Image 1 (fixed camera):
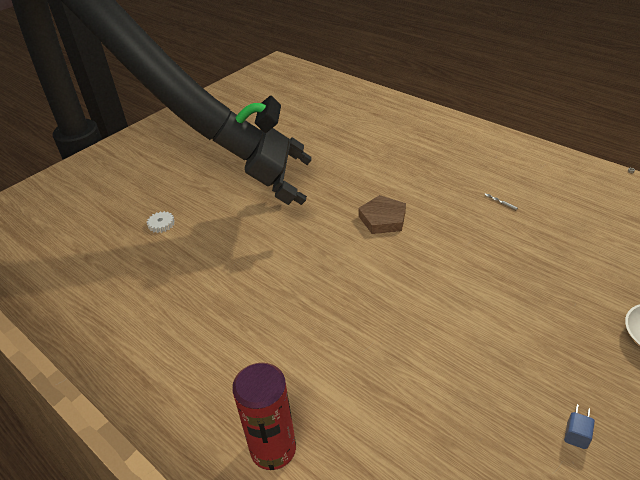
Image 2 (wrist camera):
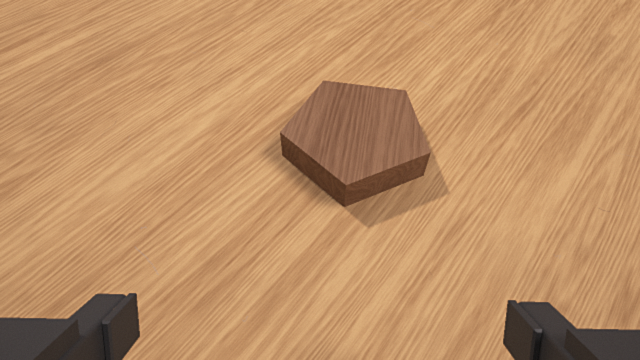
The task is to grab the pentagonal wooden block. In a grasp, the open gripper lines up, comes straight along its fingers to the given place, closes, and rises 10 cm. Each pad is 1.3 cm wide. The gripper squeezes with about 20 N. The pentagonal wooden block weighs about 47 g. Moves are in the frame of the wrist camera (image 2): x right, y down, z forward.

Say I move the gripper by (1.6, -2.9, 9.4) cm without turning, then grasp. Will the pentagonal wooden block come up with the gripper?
No.

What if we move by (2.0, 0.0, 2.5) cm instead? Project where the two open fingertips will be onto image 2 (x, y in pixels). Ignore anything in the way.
(234, 289) and (532, 295)

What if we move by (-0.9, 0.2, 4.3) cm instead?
(164, 283) and (428, 288)
